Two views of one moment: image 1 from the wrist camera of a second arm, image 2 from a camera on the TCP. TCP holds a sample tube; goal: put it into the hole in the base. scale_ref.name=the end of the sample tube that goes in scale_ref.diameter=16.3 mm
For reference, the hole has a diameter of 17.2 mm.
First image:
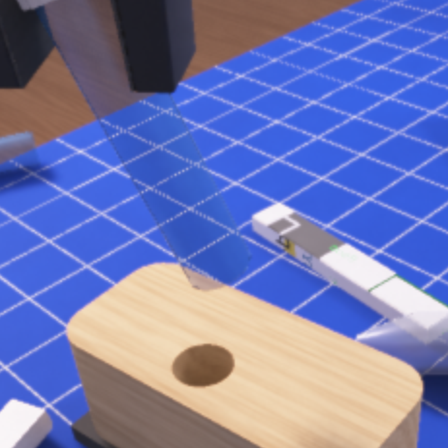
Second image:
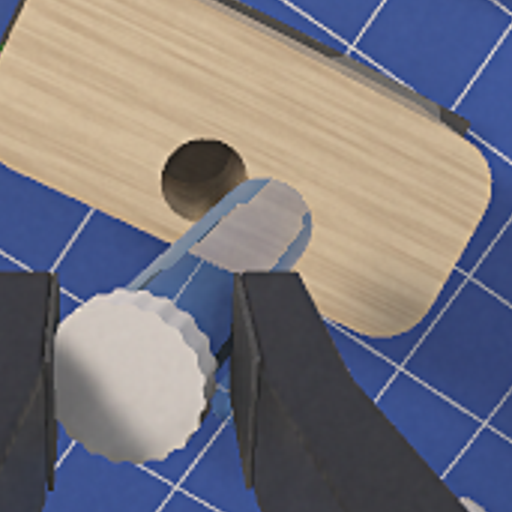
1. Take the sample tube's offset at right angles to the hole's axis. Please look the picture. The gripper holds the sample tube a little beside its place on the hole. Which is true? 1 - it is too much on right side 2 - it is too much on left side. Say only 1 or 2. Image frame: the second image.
1

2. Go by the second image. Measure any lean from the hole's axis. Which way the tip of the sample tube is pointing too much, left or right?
It points too much to the right.

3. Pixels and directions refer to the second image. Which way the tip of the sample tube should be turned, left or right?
It should be turned to the left.
